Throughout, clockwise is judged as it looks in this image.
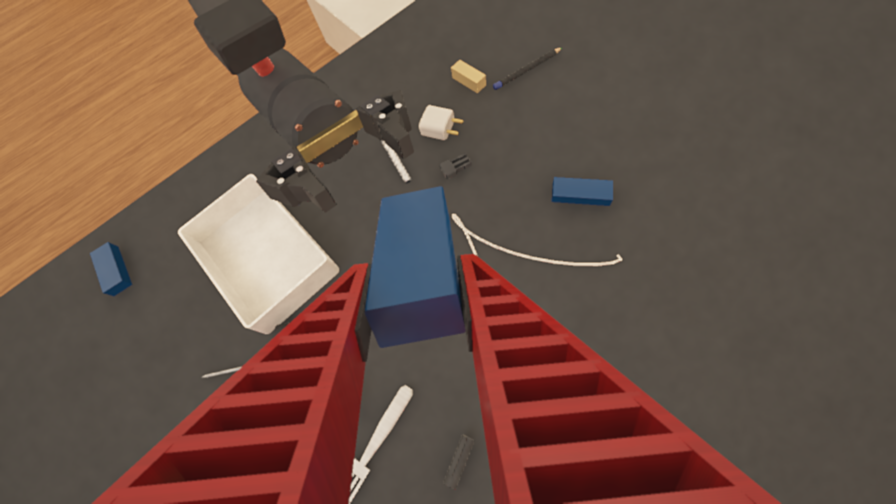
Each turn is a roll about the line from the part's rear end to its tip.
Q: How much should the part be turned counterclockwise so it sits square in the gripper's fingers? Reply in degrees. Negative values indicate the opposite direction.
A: -7
